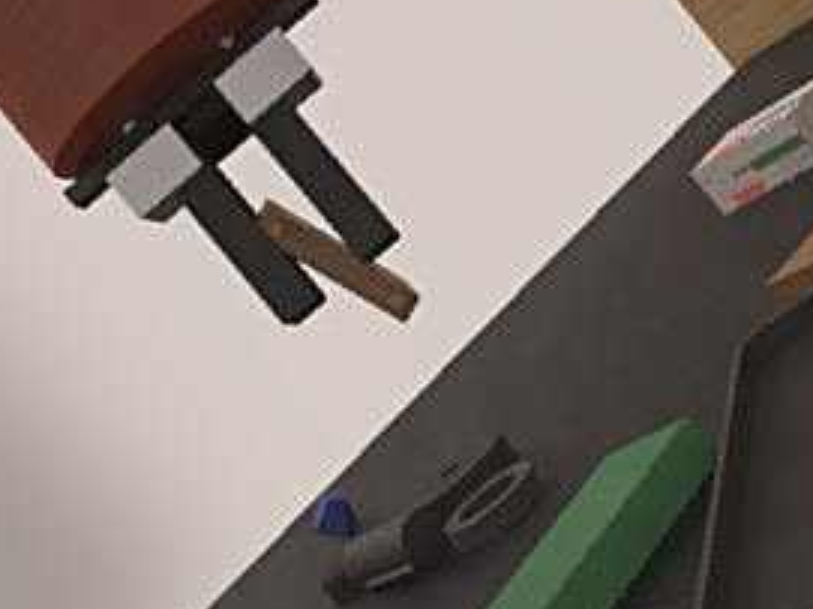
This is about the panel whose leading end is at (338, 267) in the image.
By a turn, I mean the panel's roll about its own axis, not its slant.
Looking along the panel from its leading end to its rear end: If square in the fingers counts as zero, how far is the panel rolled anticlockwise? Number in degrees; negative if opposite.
18.6
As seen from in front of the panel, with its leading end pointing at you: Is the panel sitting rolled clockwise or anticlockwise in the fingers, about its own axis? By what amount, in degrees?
Anticlockwise, 18.6°
